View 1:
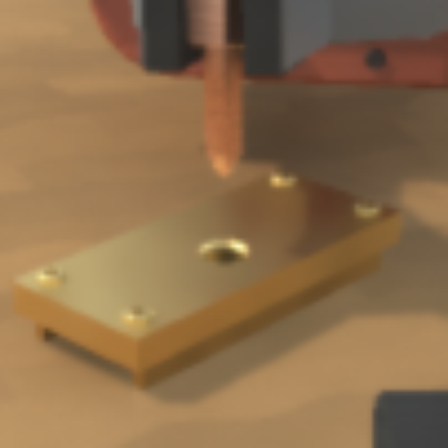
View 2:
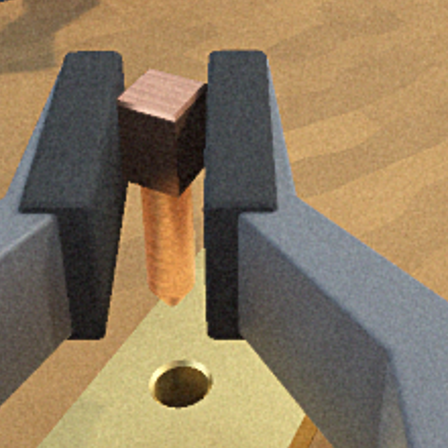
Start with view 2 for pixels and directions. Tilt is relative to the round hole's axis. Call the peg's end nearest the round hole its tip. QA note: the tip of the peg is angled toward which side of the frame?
Left
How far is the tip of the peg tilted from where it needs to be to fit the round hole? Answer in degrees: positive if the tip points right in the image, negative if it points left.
-3°
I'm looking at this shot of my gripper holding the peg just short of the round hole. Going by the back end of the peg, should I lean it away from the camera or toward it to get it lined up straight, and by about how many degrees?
Away from the camera, 7°
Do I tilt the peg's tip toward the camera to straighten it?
Yes.
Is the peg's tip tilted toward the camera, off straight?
No.
